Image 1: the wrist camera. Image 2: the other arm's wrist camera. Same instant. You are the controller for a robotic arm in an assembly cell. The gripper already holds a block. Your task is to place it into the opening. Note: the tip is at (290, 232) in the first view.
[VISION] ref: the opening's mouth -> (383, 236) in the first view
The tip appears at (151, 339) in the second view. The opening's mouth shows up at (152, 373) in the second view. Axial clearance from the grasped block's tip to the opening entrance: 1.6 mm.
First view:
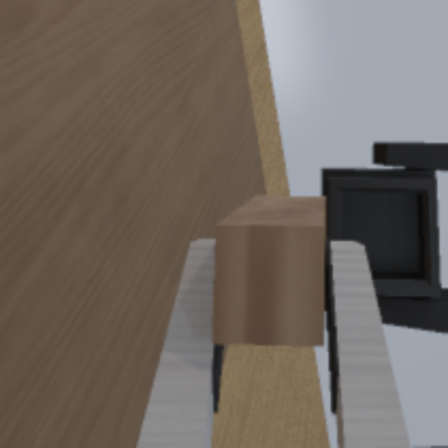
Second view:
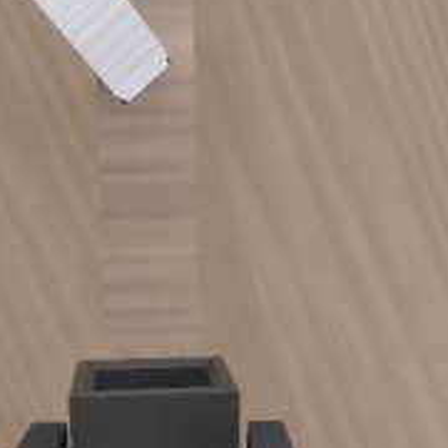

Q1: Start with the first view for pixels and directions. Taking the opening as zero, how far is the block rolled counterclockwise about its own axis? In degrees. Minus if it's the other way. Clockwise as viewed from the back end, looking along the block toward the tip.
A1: 0.0
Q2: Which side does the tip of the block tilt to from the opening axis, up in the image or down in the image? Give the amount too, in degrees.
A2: 0.0°
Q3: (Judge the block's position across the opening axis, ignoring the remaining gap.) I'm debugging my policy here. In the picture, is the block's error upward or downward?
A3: Upward
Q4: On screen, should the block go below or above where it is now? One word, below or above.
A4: below
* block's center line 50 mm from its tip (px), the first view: (276, 265)
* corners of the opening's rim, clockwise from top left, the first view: (341, 192), (423, 193), (426, 281), (342, 279)
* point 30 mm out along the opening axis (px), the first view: (394, 253)
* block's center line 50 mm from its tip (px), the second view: (143, 41)
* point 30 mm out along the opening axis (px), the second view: (146, 177)
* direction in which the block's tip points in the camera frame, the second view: [0.02, 0.96, 0.28]
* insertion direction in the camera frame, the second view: [0.02, 0.96, 0.28]
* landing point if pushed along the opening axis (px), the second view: (152, 348)
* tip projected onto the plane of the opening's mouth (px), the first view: (290, 232)
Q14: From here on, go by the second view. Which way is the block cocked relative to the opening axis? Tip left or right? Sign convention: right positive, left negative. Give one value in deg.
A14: 0.0
